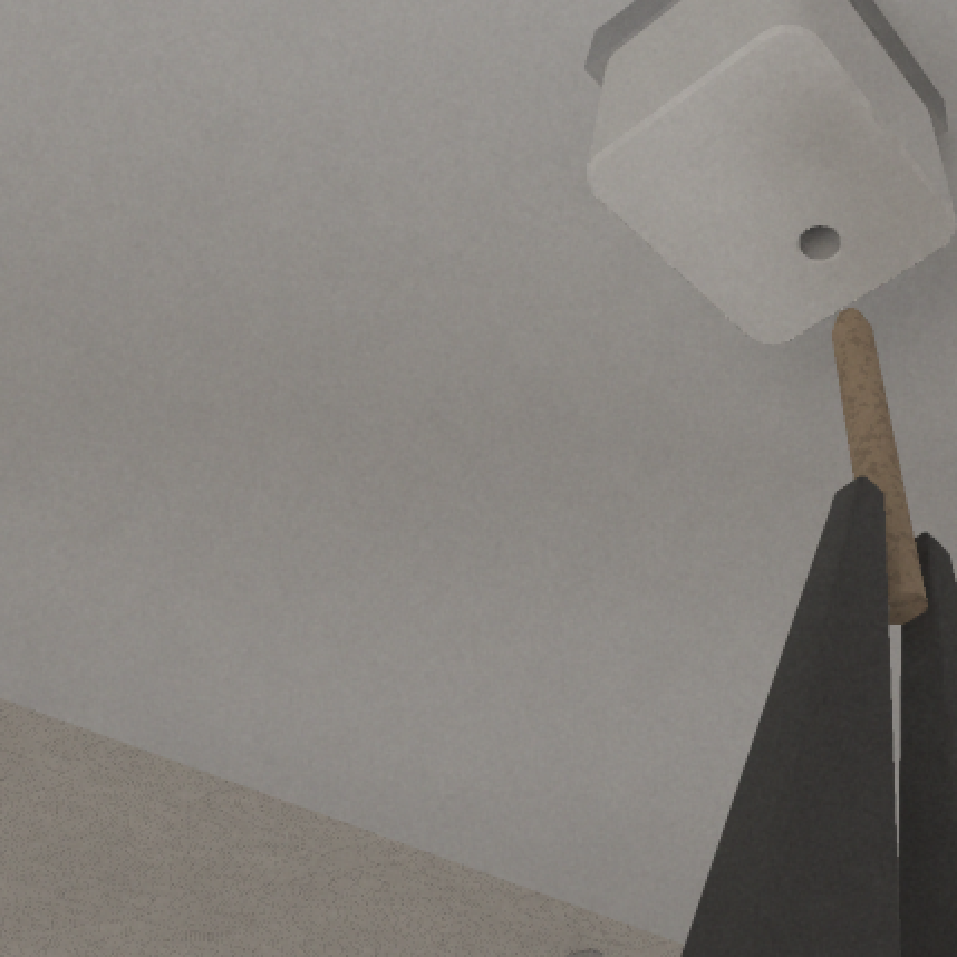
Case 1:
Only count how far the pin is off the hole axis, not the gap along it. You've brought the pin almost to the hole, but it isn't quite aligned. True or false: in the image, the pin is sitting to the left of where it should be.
False

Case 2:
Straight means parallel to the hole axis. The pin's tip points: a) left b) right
a

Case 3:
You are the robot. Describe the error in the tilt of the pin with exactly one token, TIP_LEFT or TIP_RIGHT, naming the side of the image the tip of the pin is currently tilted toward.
TIP_LEFT

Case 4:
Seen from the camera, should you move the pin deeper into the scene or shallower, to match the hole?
Deeper

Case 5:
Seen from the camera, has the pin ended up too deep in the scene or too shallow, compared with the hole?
Too shallow

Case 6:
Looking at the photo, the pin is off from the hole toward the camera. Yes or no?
Yes
